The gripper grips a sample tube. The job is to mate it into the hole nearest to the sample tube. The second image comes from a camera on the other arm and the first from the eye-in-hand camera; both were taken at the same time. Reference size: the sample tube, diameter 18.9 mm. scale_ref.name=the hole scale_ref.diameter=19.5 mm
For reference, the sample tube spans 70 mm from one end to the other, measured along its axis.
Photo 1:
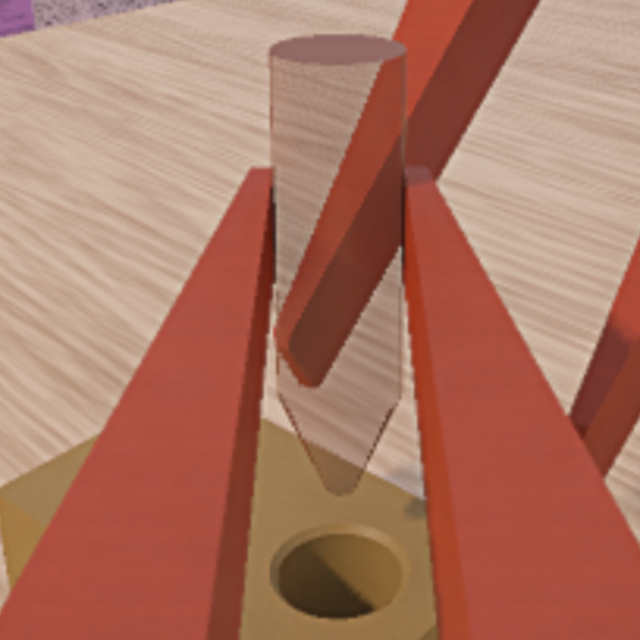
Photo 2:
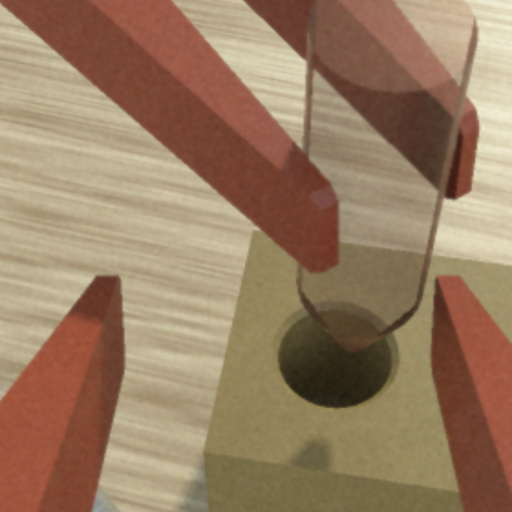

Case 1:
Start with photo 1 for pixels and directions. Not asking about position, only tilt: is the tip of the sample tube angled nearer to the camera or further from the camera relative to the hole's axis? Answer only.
Nearer

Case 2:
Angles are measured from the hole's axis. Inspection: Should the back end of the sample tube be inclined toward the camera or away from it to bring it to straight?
The back end should be inclined 2° toward the camera.

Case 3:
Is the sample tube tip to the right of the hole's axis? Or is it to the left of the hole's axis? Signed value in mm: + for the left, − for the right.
-0.6

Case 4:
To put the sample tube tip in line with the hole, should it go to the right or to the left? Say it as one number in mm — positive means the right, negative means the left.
-0.6

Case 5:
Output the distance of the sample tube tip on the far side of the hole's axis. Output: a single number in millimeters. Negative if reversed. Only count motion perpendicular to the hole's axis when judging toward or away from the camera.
4.7

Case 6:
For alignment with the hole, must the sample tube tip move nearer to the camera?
Yes
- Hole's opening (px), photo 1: (339,568)
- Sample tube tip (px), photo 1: (340,486)
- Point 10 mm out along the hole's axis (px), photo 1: (337,514)
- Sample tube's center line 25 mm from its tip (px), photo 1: (339,341)
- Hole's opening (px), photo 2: (335,354)
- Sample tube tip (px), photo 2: (352,339)
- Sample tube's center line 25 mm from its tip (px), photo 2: (364,252)
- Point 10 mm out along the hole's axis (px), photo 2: (338,322)
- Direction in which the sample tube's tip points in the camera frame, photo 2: [-0.01, 0.55, 0.83]
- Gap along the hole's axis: 11.6 mm
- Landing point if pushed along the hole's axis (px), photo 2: (348,375)
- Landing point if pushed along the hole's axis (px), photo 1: (342,548)

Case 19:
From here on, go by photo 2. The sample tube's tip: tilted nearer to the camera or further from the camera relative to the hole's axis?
Further

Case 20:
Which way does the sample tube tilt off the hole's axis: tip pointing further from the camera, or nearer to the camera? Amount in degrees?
Further, 2 degrees
